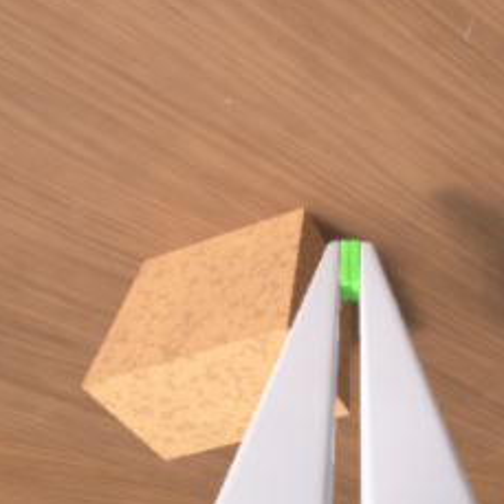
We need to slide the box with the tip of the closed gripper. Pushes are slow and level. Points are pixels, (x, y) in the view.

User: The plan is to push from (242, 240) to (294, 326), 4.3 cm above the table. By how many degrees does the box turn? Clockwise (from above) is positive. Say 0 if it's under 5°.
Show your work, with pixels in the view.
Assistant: In the view, it goes mostly down.
The center of mass is at (237, 329). Projected to the push's height, it's at (227, 368).
The push's line passes right of the center of mass.
Pushing down, right of the center of mass, turns it clockwise.
Answer: 16
